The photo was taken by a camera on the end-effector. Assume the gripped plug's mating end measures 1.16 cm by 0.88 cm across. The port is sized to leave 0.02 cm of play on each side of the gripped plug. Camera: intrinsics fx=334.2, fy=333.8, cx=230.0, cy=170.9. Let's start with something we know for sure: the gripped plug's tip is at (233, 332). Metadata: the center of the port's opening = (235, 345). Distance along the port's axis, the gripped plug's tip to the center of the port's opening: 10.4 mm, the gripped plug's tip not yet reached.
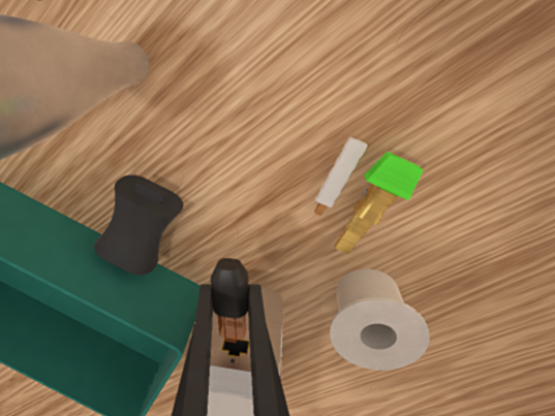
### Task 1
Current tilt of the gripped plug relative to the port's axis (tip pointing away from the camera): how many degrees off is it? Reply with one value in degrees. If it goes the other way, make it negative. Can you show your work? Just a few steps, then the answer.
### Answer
If it were straight, the gripped plug would be seen about 42° from end-on
It's seen about 45° from end-on
Its back end leans 45 - 42 = 3° away from the camera, so its tip points toward the camera
Final answer: -3
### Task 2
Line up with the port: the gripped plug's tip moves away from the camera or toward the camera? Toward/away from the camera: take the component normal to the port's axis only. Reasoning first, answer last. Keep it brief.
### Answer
Tip at (233, 332), port at (235, 345)
Gap along the axis ≈ 10.4 mm
Pushed straight in, it lands at (233, 349)
Its miss has a component of 3.5 px toward the camera
Scale that way ≈ 1.78 px/mm
Offset = 3.5 / 1.78 = 2.0 mm
Final answer: Away
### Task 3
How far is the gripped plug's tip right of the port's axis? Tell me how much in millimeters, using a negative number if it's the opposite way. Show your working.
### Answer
Tip at (233, 332), port at (235, 345)
Gap along the axis ≈ 10.4 mm
Pushed straight in, it lands at (233, 349)
Its miss has a component of 2.4 px left
Scale that way ≈ 2.07 px/mm
Offset = 2.4 / 2.07 = 1.2 mm
Final answer: -1.2
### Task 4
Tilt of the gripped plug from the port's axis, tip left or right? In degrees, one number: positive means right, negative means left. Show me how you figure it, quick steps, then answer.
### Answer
Tip at (233, 332)
30 mm back along its center line: (229, 279)
If it were straight, that would be at (231, 281)
The difference has a component of 2.2 px left
At about 2.28 px/mm, that's 2.2 / 2.28 = 1.0 mm
Its back end leans asin(1.0 / 30) = 2° that way, so its tip points right
Final answer: +2
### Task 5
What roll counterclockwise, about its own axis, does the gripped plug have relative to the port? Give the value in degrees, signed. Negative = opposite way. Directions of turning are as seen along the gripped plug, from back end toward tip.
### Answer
-2
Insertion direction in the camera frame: [0.02, 0.93, 0.37]
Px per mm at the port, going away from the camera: 1.8
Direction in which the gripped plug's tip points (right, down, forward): [0.05, 0.94, 0.33]
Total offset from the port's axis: 2.3 mm
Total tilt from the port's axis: 3 deg
